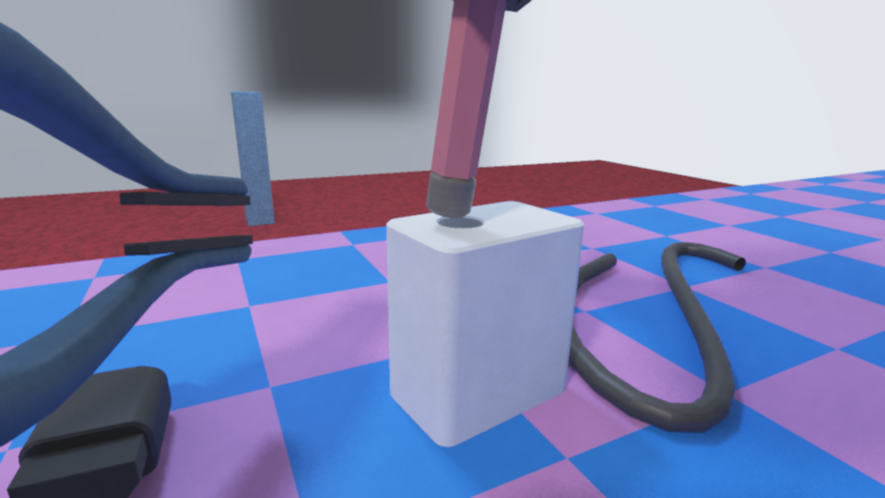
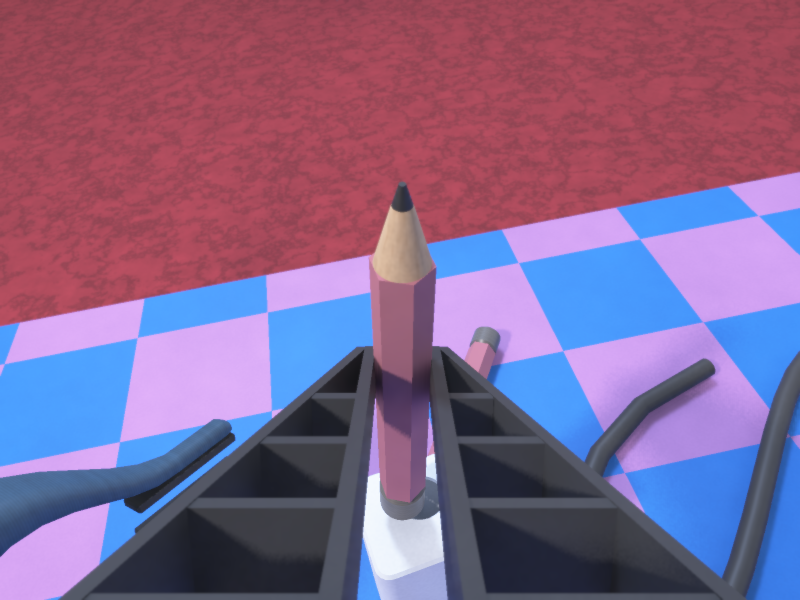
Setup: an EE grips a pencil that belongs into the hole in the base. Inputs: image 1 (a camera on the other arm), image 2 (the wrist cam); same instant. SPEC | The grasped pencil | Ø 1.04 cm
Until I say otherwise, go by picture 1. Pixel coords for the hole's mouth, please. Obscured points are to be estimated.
(460, 221)
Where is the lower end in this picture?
(447, 211)
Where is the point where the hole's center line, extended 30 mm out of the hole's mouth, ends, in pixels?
(464, 89)
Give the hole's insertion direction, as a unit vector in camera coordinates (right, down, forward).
[-0.02, 0.95, 0.32]
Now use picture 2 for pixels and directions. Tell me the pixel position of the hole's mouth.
(420, 497)
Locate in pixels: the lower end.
(402, 501)
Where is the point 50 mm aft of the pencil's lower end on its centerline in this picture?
(402, 372)
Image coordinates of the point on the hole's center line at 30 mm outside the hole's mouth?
(408, 419)
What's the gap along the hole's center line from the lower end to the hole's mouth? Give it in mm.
3.3 mm
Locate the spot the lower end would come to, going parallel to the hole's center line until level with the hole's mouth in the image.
(403, 508)
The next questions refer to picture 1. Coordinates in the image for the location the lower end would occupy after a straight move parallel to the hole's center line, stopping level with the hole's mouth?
(447, 225)
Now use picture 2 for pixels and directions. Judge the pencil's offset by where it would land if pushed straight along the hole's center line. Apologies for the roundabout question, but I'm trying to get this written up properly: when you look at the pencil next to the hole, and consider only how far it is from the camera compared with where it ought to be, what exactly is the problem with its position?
It's too close to the camera
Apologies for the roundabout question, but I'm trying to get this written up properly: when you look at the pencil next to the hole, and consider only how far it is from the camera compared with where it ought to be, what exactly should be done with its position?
Move it farther from the camera
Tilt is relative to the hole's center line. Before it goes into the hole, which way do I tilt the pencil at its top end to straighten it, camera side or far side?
Far side
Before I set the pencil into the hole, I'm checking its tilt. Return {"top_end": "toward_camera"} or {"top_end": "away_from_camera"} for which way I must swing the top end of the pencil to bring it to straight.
{"top_end": "away_from_camera"}
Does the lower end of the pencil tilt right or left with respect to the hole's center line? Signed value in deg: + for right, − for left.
-5.2
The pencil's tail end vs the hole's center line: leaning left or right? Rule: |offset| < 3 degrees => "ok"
Right
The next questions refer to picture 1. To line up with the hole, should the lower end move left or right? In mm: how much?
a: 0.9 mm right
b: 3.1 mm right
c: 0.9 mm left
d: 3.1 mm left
b
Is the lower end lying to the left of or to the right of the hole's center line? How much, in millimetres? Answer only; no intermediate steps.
Left, 3.1 mm
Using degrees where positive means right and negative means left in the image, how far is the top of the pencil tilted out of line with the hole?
7.4°
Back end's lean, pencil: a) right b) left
a
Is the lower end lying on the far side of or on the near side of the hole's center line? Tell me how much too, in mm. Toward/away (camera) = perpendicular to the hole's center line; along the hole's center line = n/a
Near side, 3.9 mm
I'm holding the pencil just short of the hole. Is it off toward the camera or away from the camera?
It's off toward the camera.
